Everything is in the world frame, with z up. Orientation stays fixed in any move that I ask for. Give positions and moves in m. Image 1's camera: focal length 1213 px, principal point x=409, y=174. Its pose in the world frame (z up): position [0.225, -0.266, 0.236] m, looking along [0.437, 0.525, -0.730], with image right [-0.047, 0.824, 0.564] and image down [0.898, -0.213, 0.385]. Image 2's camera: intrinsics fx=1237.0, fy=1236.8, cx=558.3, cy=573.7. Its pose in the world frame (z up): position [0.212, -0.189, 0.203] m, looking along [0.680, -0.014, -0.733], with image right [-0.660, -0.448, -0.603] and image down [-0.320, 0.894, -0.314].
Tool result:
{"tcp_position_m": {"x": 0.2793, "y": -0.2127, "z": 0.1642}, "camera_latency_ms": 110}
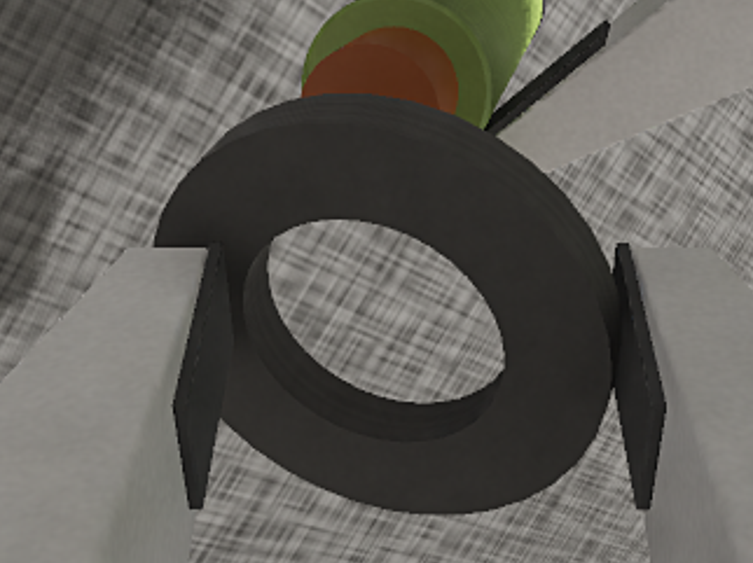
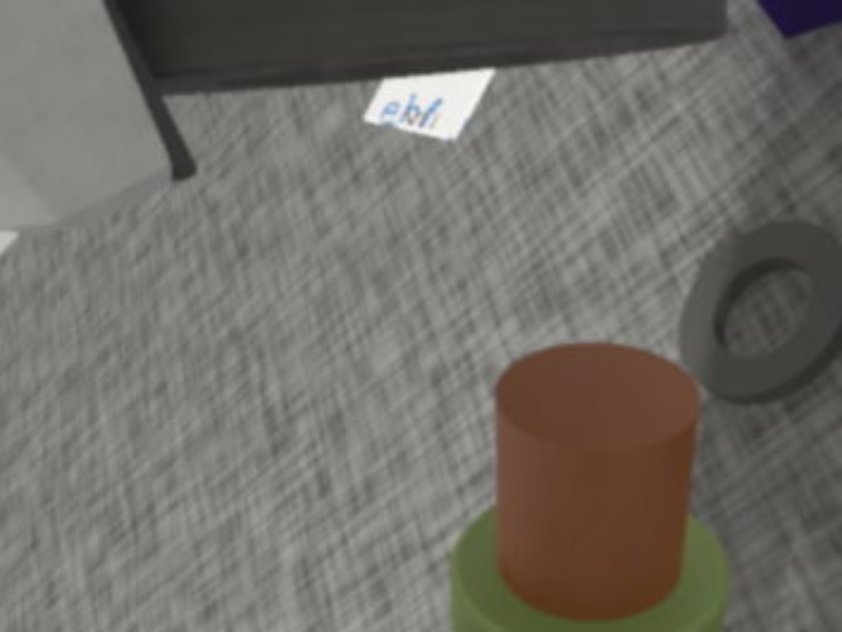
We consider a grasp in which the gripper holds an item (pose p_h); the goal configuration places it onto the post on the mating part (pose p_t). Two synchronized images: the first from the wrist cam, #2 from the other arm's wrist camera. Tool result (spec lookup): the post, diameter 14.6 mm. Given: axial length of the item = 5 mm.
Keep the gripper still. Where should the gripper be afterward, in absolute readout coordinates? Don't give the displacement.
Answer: {"x": 0.2793, "y": -0.2127, "z": 0.1642}
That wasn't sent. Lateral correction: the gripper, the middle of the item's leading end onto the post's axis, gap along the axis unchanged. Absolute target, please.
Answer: {"x": 0.2678, "y": -0.2160, "z": 0.1576}
